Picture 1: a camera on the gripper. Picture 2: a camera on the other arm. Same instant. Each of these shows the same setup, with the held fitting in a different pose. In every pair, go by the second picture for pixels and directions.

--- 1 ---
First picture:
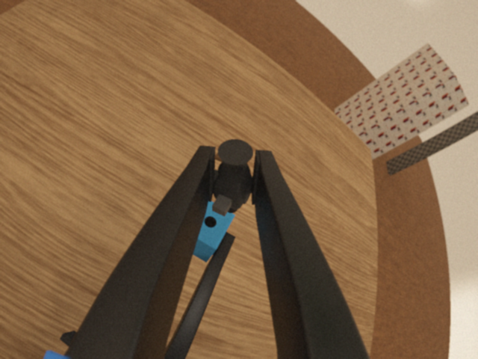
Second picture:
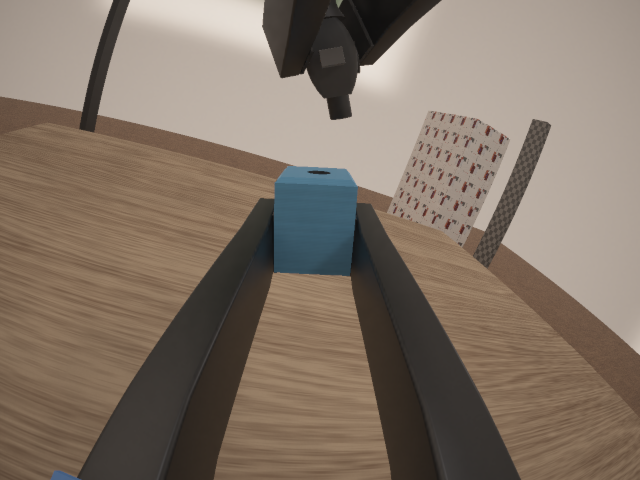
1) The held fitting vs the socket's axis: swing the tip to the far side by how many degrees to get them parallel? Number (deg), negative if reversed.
-6
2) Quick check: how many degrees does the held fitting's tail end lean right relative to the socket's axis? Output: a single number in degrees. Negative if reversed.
-13
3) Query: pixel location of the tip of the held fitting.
[341, 118]
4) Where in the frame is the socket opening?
[319, 172]

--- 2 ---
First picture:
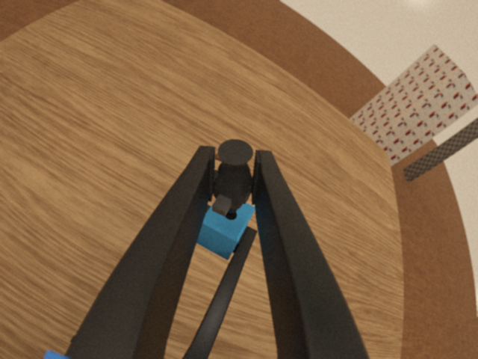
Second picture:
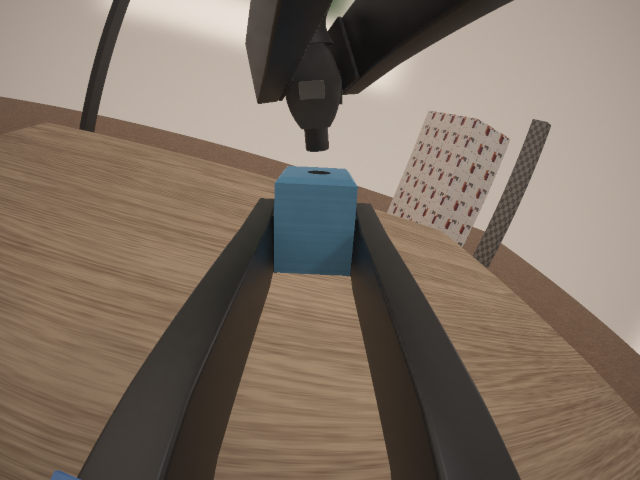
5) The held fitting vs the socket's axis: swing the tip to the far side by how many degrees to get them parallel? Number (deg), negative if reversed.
-8
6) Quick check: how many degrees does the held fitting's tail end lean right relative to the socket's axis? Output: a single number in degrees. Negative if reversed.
-7
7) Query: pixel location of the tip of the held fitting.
[317, 149]
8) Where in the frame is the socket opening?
[319, 172]

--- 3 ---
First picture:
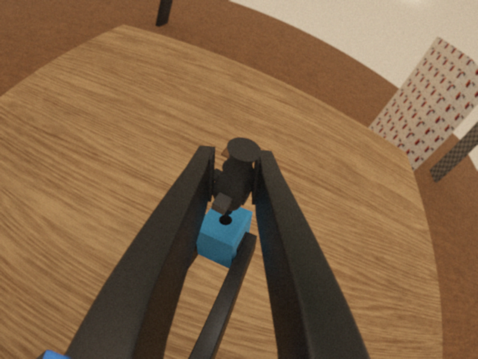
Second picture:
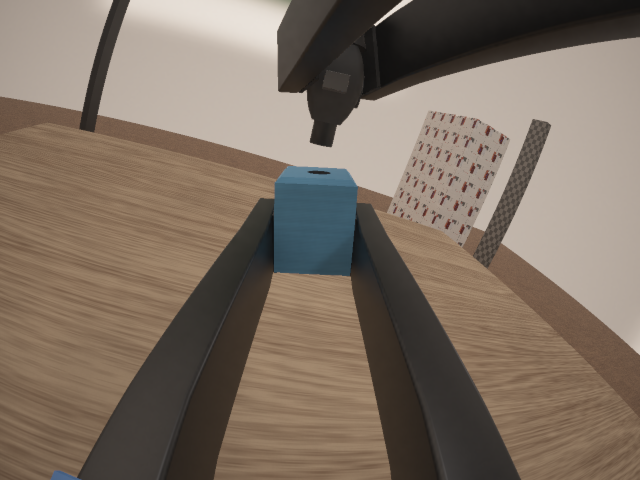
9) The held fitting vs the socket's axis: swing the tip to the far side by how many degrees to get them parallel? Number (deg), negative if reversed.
-1
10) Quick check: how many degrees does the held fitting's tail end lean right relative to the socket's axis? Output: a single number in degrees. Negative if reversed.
9
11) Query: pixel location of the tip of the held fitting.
[320, 144]
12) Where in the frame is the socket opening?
[319, 172]

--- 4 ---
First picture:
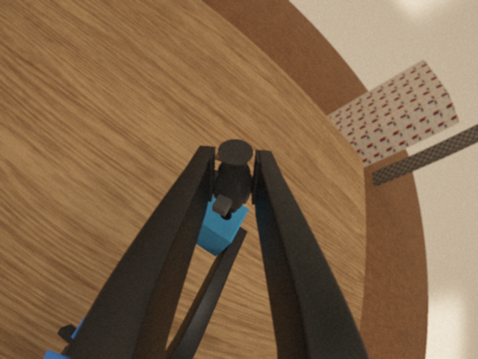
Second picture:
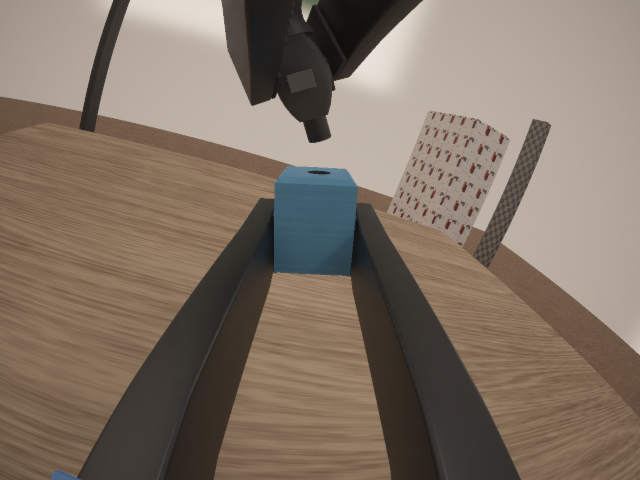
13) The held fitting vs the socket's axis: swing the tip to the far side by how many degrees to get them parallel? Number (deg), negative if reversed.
-9
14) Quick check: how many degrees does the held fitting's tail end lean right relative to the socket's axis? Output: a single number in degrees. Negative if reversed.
-18
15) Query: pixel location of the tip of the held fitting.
[320, 139]
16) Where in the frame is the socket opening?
[319, 172]
